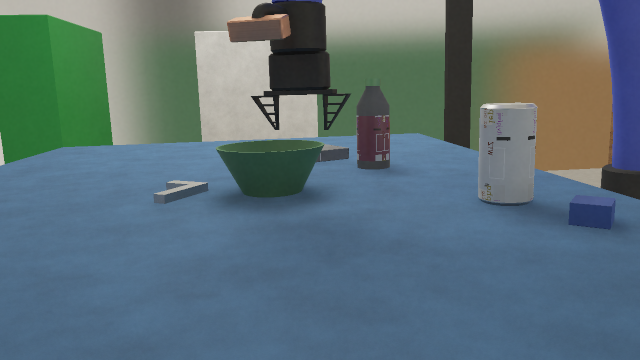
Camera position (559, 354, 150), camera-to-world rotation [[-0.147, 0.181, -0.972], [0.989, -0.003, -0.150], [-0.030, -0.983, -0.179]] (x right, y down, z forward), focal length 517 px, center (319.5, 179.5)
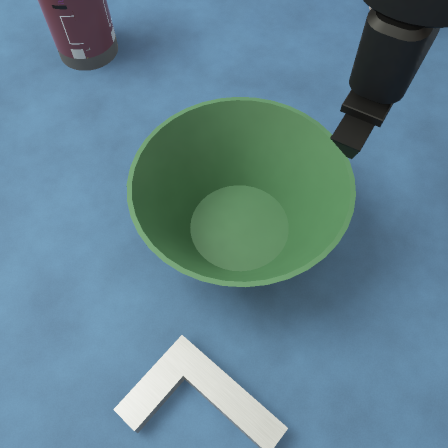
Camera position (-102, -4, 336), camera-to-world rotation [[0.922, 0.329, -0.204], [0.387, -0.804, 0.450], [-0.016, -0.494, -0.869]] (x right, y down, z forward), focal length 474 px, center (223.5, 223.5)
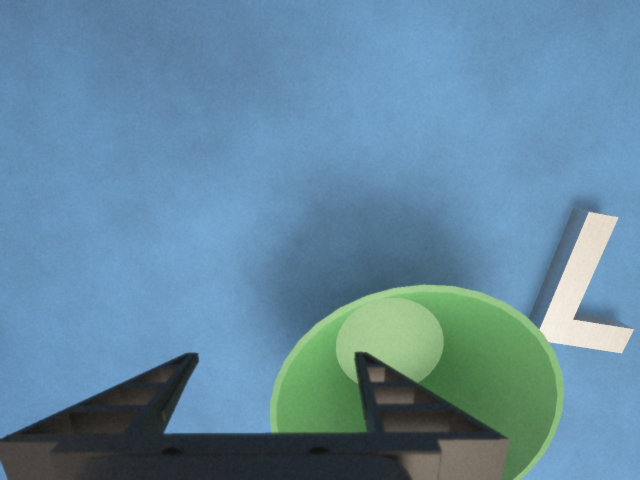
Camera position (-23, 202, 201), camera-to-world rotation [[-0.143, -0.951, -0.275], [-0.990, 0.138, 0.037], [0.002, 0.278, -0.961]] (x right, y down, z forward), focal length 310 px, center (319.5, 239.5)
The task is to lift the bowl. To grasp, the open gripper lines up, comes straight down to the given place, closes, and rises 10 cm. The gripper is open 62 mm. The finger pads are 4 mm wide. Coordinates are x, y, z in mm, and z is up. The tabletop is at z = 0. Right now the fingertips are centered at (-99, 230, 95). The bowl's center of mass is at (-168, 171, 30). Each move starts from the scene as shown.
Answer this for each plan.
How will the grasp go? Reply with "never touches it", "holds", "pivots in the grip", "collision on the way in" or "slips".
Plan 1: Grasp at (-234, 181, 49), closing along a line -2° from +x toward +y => pivots in the grip
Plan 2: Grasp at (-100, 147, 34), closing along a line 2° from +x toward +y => pivots in the grip
